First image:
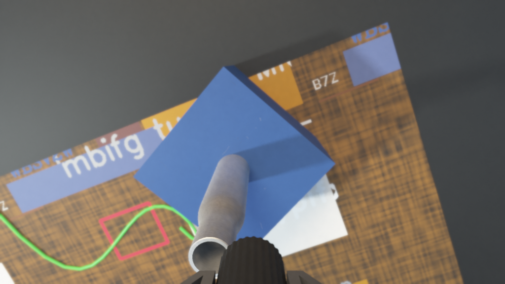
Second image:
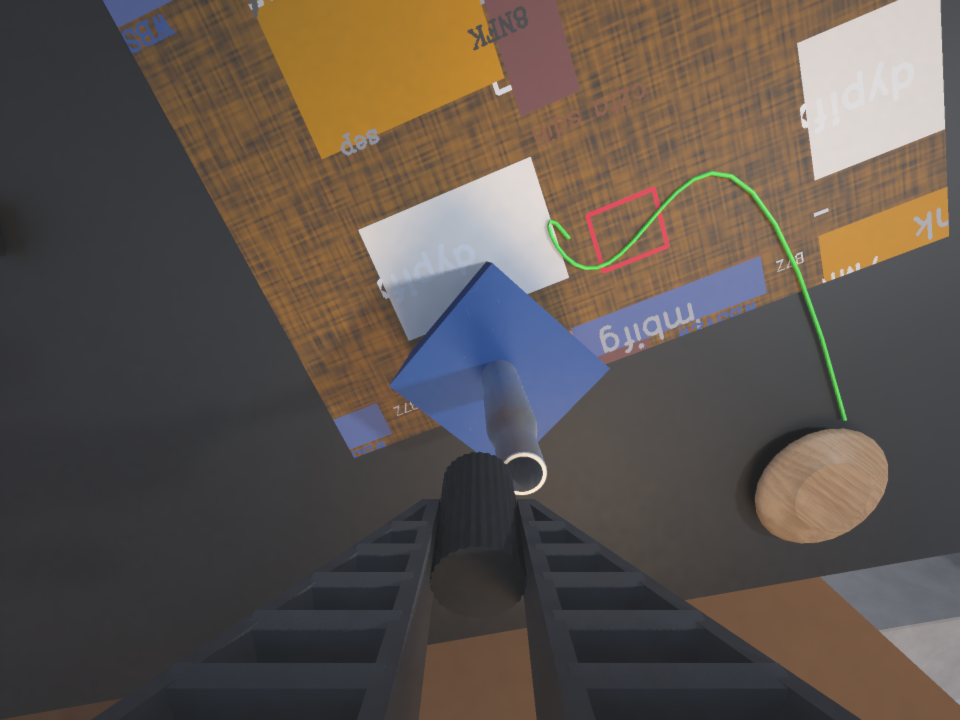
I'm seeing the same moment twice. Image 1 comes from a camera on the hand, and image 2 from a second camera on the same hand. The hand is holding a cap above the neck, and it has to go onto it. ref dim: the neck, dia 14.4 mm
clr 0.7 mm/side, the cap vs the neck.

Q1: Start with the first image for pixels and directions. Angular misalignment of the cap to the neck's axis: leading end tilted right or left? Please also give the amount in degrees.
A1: 0°

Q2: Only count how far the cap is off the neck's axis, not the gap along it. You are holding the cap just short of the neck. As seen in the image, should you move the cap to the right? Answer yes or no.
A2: No

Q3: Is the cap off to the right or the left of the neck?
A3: It's off to the right.

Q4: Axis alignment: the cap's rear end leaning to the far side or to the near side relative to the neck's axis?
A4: Near side

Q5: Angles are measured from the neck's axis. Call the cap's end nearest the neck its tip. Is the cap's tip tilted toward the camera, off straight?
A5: No.
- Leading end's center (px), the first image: (251, 266)
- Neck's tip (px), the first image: (210, 258)
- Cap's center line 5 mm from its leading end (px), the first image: (251, 275)
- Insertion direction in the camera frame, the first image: [0.02, -0.23, 0.97]
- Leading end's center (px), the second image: (478, 481)
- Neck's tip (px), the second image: (522, 474)
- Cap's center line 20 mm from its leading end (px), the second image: (478, 537)
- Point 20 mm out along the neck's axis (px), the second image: (534, 521)
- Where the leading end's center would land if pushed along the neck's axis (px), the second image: (477, 474)
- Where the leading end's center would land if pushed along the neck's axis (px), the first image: (252, 259)

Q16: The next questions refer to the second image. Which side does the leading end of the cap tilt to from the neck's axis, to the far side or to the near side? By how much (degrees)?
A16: Near side, 4°
